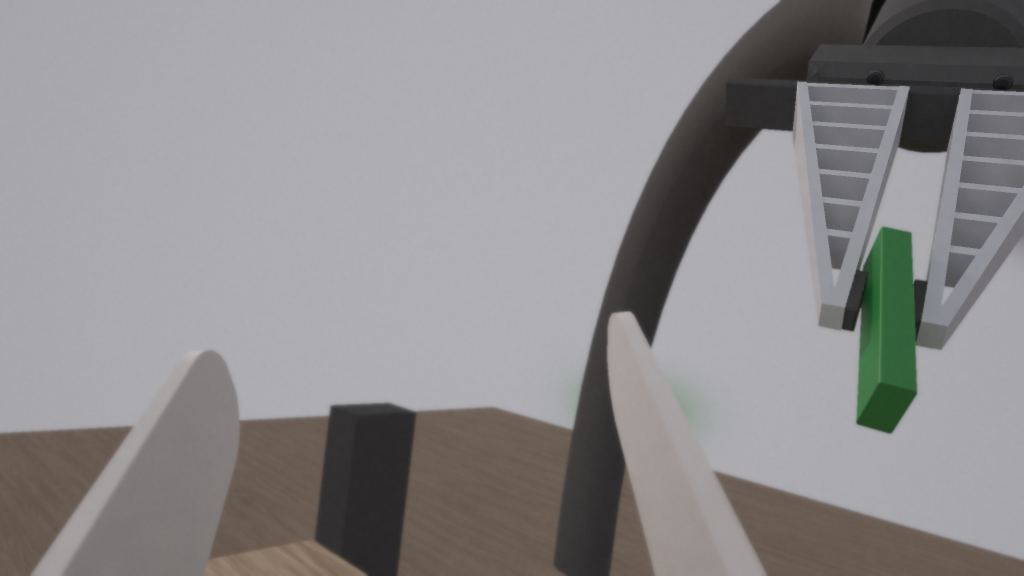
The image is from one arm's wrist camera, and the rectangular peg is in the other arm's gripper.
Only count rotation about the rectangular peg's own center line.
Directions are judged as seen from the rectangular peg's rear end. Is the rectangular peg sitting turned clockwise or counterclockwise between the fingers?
Counterclockwise

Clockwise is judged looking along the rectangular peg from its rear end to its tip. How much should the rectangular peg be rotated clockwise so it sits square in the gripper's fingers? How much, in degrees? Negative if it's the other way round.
11
